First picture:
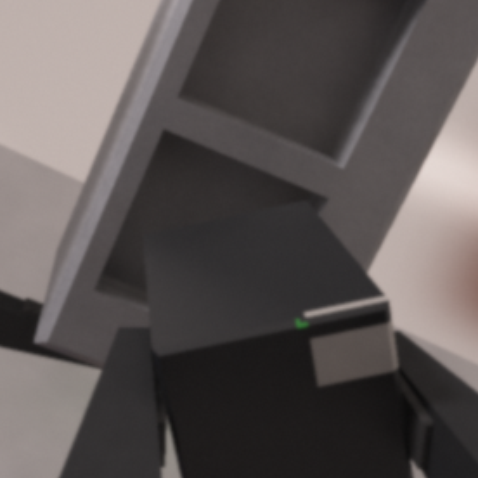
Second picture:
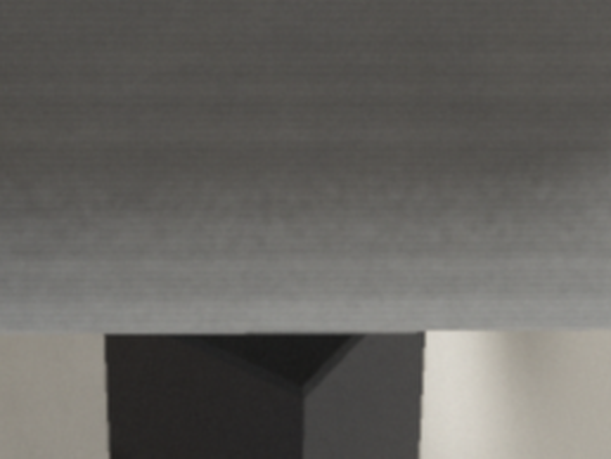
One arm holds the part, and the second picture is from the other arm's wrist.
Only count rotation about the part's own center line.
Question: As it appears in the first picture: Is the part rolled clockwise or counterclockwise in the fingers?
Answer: counterclockwise

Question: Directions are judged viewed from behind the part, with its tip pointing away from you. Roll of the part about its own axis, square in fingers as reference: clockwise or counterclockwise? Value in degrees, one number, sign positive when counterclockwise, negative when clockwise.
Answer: 13.3

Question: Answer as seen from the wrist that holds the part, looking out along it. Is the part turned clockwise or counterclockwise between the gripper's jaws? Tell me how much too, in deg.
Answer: counterclockwise, 13.3°
